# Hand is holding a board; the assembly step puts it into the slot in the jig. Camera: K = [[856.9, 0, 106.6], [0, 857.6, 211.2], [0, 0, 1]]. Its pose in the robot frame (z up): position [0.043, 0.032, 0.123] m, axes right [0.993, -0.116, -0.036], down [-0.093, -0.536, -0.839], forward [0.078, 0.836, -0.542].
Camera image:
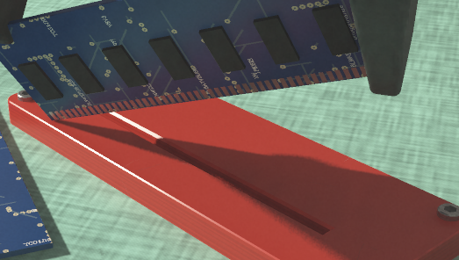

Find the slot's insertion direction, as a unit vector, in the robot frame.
[0.00, 0.00, -1.00]

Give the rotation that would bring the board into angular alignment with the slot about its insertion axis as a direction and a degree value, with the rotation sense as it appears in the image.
clockwise 28.5 deg

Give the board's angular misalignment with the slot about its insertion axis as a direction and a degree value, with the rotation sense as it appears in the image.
anticlockwise 28.5 deg

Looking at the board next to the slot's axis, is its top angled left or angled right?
Left

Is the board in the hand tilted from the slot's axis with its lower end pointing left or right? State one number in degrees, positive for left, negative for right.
-25.8

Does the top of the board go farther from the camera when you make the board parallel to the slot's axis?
Yes

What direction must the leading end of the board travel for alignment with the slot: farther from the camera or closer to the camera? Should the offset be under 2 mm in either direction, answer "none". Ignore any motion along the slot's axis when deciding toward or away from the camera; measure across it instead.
none

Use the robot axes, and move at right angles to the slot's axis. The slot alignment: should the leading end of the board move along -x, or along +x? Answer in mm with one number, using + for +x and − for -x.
-5.6

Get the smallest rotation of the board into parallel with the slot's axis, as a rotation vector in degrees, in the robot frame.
[-14, 30, 0]
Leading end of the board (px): [202, 98]
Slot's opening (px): [180, 152]
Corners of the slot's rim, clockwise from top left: [69, 97], [77, 94], [326, 225], [318, 230]
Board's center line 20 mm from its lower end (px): [168, 47]
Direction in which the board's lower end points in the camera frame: [0.49, 0.54, 0.68]
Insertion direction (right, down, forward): [0.04, 0.84, 0.54]
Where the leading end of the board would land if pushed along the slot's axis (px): [200, 151]
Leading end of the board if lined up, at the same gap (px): [181, 99]
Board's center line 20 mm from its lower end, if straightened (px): [204, 25]
